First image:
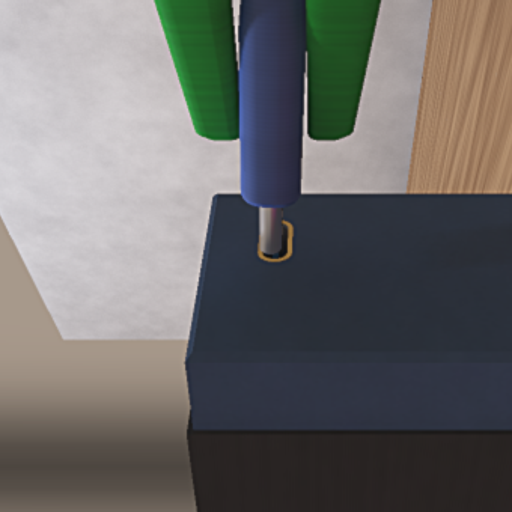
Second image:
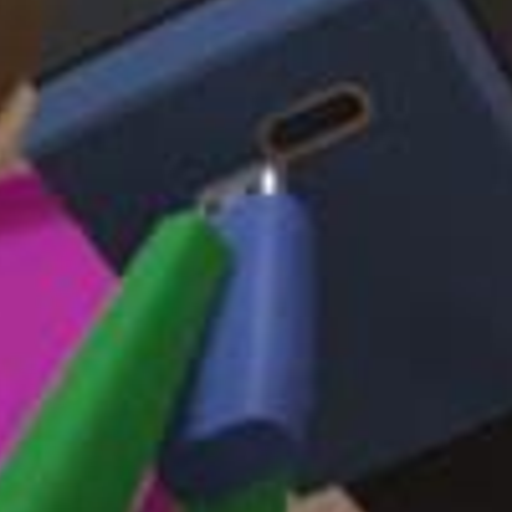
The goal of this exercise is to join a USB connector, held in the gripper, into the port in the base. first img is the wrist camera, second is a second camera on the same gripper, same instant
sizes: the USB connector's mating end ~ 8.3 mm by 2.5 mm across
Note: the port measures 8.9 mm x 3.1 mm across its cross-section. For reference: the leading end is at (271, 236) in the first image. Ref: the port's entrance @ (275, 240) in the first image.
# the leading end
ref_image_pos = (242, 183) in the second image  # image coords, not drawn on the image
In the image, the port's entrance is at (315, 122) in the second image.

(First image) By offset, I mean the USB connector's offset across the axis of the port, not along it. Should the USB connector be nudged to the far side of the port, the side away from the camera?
Yes
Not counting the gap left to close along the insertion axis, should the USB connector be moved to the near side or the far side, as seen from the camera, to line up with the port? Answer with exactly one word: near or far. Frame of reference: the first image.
far
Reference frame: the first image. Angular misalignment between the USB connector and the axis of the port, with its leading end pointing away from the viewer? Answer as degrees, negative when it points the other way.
0
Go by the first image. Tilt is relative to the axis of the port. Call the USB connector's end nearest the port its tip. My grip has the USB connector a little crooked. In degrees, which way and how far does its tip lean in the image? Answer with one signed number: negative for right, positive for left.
3°
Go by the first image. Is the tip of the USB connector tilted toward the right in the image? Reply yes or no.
no
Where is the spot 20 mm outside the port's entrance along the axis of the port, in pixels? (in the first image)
(270, 81)
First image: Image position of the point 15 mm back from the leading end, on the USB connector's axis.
(272, 112)
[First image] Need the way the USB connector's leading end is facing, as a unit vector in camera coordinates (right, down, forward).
[-0.04, 0.72, 0.69]
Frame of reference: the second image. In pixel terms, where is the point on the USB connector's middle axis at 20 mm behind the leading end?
(230, 355)
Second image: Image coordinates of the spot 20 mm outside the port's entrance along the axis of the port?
(303, 275)
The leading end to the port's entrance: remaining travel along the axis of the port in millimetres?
4.4 mm
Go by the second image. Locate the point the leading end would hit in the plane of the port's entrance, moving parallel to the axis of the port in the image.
(246, 152)
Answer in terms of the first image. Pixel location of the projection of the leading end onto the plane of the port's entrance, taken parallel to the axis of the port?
(272, 268)
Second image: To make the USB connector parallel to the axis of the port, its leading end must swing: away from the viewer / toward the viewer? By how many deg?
2 degrees away
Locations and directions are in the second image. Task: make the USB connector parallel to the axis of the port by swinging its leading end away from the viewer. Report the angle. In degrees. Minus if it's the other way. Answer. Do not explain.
2
